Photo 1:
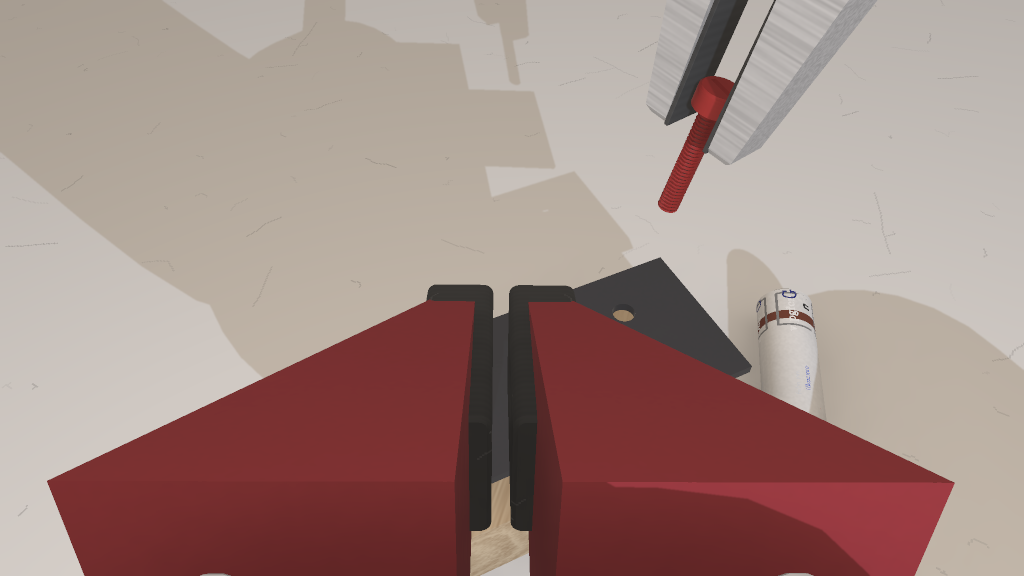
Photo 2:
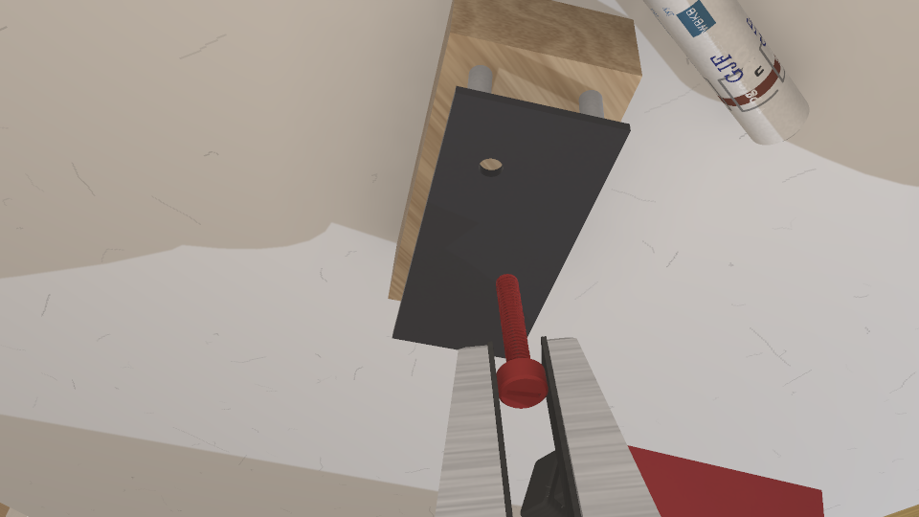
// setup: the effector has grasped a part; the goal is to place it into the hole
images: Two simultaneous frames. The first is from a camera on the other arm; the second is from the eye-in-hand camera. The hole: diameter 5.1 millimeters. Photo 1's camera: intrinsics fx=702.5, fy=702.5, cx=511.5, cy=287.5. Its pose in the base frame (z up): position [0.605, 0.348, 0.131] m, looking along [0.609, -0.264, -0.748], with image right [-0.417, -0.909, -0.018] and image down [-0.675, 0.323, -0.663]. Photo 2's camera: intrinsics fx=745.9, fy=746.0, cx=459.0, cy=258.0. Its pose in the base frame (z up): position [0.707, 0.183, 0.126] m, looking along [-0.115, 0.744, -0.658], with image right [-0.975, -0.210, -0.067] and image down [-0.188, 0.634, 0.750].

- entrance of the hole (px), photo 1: (623, 312)
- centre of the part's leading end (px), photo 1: (667, 206)
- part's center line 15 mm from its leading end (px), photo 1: (697, 141)
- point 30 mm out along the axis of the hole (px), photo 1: (639, 213)
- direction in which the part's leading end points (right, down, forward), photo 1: [-0.18, 0.66, 0.73]
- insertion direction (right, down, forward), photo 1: [0.02, 0.66, 0.75]
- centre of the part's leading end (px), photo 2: (506, 281)
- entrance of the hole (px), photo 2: (490, 167)
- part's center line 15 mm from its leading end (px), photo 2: (515, 342)
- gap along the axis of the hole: 33 mm
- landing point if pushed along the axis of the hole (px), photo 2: (510, 158)
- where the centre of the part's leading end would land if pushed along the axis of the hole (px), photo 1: (645, 317)

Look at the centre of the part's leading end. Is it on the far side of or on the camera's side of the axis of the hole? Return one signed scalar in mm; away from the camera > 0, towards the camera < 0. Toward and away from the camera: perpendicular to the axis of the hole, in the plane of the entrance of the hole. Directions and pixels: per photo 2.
-3

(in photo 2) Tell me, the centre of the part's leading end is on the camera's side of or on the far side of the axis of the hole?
camera's side

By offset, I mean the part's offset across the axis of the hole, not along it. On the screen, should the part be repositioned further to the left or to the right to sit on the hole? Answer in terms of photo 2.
It should be repositioned further to the left.

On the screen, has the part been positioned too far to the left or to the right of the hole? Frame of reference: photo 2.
It has been positioned too far to the right.

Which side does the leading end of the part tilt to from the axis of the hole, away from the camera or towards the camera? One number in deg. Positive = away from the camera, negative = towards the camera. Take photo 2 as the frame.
9

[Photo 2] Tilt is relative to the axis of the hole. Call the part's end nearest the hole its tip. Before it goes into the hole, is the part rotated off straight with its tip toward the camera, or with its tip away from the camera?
It's rotated with its tip away from the camera.
